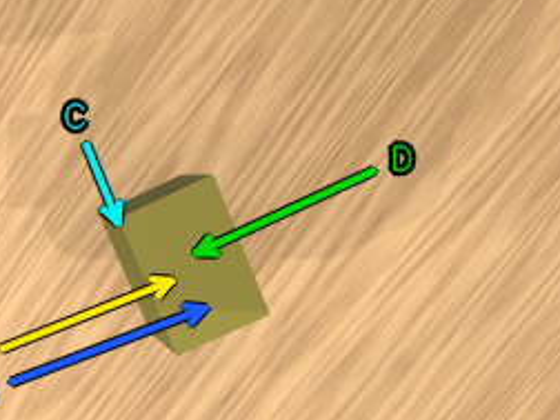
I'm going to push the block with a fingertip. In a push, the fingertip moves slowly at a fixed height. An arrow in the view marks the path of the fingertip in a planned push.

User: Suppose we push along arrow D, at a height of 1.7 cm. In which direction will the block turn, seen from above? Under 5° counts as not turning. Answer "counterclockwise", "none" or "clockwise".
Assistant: none
